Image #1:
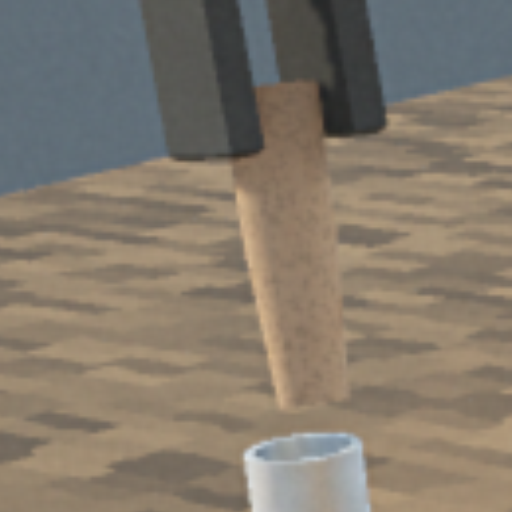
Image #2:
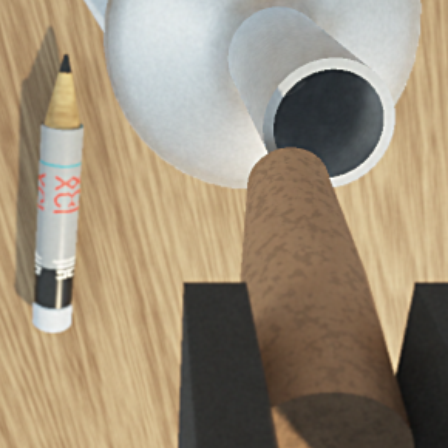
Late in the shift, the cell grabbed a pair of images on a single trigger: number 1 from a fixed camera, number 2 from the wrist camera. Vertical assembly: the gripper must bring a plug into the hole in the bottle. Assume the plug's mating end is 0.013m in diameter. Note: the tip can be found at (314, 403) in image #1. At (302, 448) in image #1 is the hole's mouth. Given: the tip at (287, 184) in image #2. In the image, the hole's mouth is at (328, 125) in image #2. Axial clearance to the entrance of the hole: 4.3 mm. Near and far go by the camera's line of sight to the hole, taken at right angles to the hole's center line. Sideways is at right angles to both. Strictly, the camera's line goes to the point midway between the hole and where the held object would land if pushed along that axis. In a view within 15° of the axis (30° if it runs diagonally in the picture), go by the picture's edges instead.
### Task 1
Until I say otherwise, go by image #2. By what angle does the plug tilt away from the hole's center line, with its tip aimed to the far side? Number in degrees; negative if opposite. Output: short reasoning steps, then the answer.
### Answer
Tip at (287, 184)
30 mm back along its center line: (310, 339)
If it were straight, that would be at (339, 288)
The difference has a component of 33.1 px to the far side
At about 9.49 px/mm, that's 33.1 / 9.49 = 3.5 mm
Its rear end leans asin(3.5 / 30) = 7° that way, so its tip points to the near side
Answer: -7

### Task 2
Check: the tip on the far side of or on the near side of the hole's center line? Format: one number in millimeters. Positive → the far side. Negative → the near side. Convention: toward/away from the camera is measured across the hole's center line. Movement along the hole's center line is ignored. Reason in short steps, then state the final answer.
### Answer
Image #2: tip at (287, 184), hole at (328, 125)
Image #1: tip at (314, 403), hole at (302, 448)
Let g be the gap along the axis, d the offset away from image #2's camera, and s the offset to the right in image #2
s ≈ -7.8 mm
In image #2 it looks 2.6 mm out along the axis: 0.32 g + 0.94 d + 0.1 s = 2.6
In image #1 it looks 6.0 mm out along the axis: 0.97 g + 0.13 d - 0.2 s = 6.0
Solving: g = 4.3 mm, d = 2.1 mm
Answer: 2.1

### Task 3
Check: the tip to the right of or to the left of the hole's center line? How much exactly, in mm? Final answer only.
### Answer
Left, 7.8 mm

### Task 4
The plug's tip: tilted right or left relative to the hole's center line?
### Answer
Right

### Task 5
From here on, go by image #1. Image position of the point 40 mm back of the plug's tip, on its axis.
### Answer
(273, 120)

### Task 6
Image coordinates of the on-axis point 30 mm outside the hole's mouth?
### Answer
(274, 237)

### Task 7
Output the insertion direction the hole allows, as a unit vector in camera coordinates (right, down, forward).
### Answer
[0.08, 0.95, 0.30]

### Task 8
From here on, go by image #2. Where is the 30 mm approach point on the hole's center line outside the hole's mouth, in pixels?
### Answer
(393, 208)

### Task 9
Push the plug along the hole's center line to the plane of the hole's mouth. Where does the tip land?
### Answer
(282, 173)

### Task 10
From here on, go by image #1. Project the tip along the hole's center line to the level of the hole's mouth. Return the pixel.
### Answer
(318, 433)
